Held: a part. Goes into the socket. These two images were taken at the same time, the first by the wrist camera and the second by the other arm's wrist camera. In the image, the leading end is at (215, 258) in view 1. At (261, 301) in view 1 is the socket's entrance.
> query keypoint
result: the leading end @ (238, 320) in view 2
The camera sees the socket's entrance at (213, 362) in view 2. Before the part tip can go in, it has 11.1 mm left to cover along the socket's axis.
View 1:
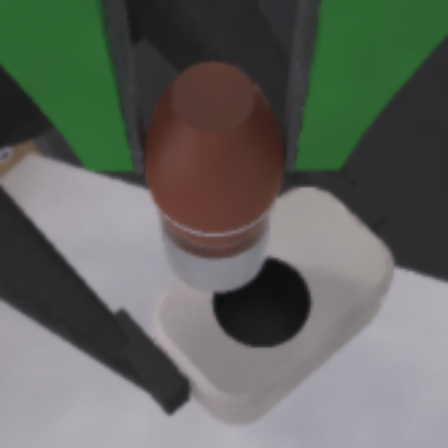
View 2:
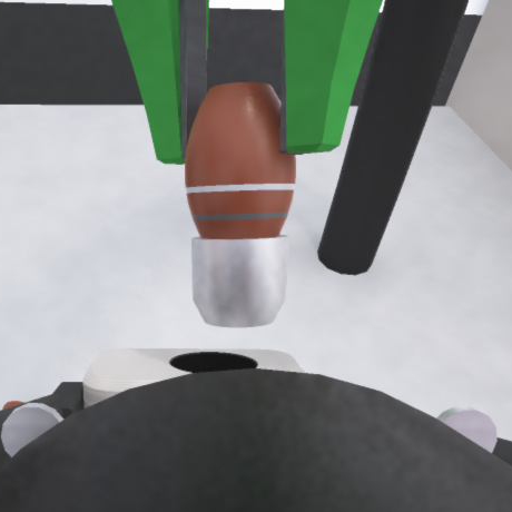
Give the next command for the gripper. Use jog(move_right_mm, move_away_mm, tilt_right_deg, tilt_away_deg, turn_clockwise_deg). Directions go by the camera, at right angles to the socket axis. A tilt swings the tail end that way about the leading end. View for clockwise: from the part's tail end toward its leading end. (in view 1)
jog(8.8, -3.8, -2, -2, 0)
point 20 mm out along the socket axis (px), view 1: (264, 252)
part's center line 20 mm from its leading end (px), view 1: (214, 195)
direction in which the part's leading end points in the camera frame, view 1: [-0.02, 0.29, 0.96]
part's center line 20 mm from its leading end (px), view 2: (239, 216)
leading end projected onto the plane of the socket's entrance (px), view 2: (236, 373)
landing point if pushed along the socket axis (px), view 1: (217, 284)
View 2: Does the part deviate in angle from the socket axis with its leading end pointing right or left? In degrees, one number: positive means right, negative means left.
2
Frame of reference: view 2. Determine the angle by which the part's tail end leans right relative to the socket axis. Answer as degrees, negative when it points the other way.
-2
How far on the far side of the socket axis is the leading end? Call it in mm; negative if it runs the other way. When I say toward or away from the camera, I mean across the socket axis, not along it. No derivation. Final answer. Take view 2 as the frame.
-8.2
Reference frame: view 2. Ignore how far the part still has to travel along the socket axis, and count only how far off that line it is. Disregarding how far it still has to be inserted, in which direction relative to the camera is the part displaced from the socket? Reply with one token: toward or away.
toward
